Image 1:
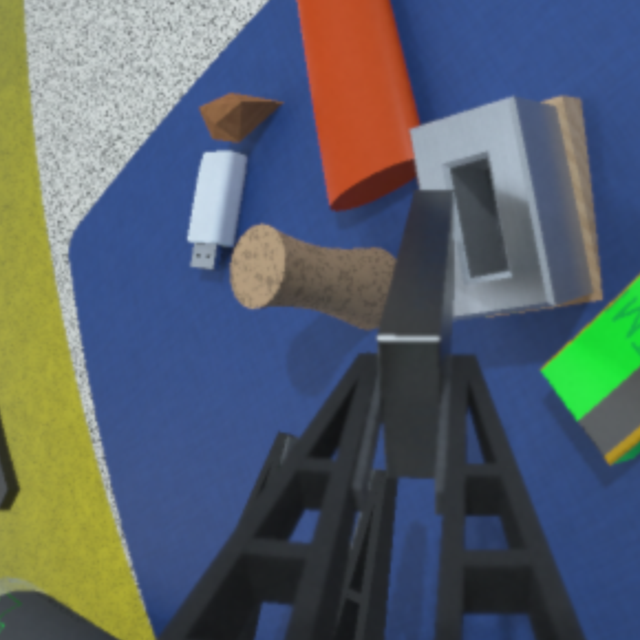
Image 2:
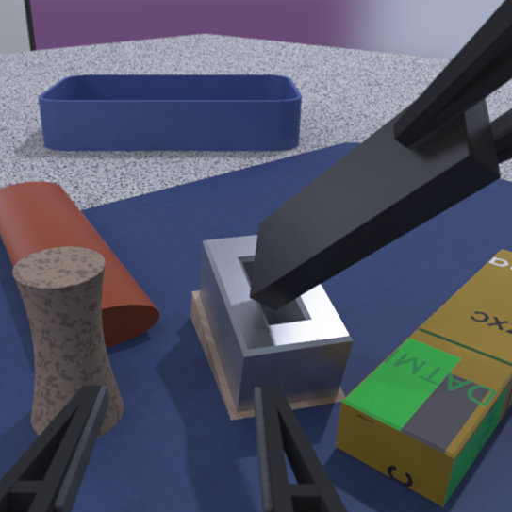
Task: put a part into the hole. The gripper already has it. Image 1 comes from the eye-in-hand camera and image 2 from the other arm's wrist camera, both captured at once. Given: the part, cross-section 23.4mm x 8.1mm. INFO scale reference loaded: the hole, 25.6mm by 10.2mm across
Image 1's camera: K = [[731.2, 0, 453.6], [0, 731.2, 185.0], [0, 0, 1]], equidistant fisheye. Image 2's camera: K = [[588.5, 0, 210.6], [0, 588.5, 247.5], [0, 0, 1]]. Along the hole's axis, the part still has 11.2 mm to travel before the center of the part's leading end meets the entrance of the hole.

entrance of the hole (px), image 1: (476, 218)
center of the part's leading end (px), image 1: (435, 241)
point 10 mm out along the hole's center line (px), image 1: (451, 220)
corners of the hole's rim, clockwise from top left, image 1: (446, 168), (484, 157), (506, 271), (467, 279)
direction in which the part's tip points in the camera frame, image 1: [0.03, -0.30, 0.96]
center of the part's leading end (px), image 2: (266, 265)
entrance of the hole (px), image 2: (272, 286)
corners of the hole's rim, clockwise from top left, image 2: (242, 259), (275, 255), (306, 317), (269, 322)
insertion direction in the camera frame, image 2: [-0.05, 0.78, 0.62]
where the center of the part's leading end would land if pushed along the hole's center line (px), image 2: (261, 297)
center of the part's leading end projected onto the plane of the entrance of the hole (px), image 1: (462, 238)
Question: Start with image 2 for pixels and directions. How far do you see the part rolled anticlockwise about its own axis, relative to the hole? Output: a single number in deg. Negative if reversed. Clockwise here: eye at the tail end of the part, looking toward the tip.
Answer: -17
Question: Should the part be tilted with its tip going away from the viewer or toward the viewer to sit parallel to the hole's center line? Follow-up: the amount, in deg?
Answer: toward, 13 deg
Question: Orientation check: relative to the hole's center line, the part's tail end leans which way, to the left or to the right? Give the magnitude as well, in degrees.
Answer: right, 32 deg
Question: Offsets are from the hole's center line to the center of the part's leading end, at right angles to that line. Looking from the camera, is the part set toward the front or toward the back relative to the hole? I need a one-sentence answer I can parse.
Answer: It is set toward the front.
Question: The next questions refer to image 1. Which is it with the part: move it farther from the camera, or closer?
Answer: Move it closer to the camera, 4 mm.
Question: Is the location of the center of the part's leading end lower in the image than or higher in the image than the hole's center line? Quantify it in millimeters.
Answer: lower, 4 mm
